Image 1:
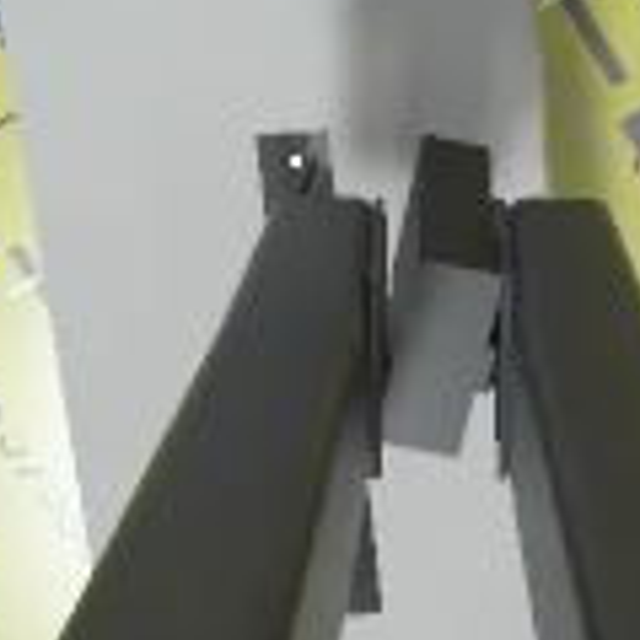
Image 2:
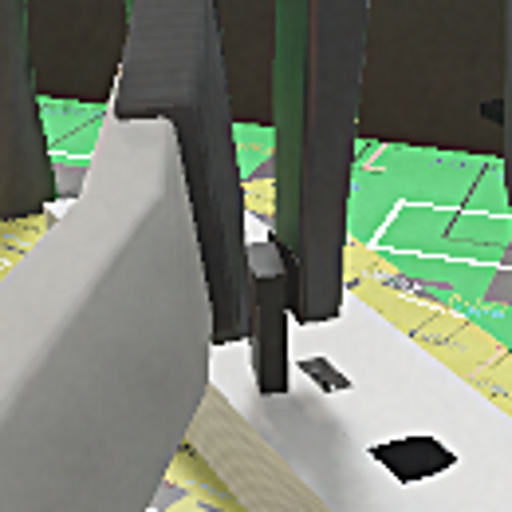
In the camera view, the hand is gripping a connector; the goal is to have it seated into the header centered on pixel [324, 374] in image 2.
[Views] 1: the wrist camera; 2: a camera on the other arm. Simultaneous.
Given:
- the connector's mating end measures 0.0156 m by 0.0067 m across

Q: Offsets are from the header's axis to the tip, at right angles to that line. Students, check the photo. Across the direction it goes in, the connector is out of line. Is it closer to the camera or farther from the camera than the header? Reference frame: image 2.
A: Closer

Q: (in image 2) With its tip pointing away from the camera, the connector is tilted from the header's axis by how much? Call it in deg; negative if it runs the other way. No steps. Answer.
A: +2

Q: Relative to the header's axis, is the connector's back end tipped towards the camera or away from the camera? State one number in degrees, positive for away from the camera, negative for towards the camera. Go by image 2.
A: -2

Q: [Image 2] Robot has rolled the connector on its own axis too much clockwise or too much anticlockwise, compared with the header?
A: clockwise

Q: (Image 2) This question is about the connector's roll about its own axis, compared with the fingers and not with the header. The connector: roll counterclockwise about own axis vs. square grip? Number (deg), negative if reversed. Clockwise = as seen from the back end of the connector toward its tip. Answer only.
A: -12

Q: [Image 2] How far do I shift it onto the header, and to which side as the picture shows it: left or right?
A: 12.7 mm to the right

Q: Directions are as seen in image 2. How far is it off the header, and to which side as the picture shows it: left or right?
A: 12.7 mm to the left

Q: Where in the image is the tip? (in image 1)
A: [439, 211]

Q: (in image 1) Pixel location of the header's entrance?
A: [300, 207]

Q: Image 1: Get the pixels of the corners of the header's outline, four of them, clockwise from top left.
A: [254, 134], [327, 129], [344, 278], [273, 282]

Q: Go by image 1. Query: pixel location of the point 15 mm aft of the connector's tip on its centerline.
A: [438, 279]

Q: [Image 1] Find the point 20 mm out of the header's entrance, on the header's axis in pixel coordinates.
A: [270, 299]

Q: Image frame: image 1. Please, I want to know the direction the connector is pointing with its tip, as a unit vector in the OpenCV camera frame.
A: [0.01, -0.27, 0.96]

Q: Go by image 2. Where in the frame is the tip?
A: [269, 376]

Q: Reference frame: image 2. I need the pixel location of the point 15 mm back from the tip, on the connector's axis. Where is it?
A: [266, 318]

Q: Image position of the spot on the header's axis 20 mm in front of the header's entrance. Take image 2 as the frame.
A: [326, 297]

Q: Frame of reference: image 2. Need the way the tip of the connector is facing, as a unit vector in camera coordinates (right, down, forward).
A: [-0.02, 0.89, 0.45]

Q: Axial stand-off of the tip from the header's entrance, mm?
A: 3.1 mm

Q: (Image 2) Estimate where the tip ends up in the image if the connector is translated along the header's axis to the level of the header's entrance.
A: [269, 388]

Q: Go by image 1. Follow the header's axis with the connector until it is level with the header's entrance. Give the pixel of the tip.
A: [441, 198]
